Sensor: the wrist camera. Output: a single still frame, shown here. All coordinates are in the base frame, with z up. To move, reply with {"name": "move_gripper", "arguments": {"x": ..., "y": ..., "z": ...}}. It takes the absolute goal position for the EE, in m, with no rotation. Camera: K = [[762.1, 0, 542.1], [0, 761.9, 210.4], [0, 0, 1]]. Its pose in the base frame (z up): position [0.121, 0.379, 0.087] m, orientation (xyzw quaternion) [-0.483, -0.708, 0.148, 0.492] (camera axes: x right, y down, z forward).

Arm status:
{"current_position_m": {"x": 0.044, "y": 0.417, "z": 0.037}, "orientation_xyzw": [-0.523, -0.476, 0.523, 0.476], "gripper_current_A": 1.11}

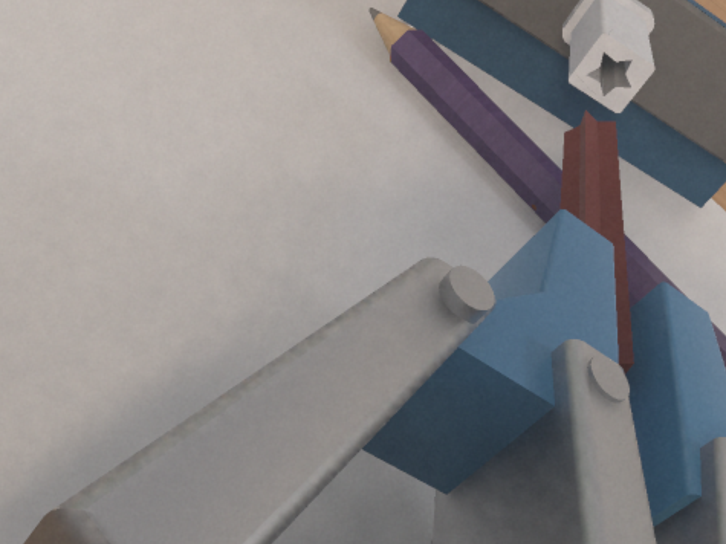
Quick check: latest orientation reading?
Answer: [-0.523, -0.476, 0.523, 0.476]

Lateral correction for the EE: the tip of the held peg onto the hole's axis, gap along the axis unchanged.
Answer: {"name": "move_gripper", "arguments": {"x": 0.044, "y": 0.419, "z": 0.041}}
